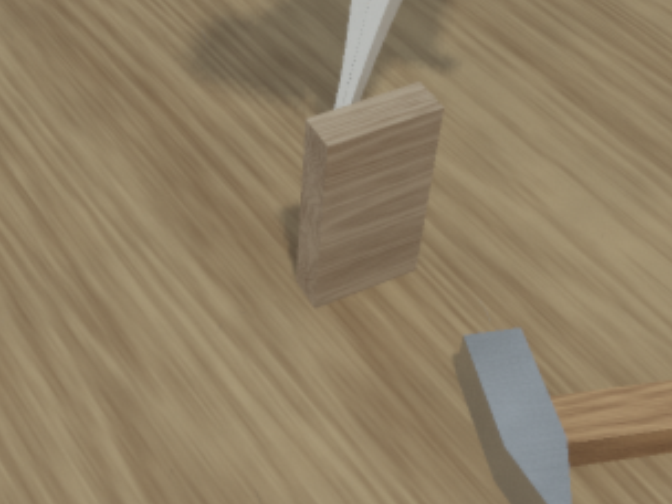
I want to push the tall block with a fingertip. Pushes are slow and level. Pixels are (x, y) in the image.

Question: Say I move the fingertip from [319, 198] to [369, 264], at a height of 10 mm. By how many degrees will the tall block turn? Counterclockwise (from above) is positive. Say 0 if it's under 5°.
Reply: -27
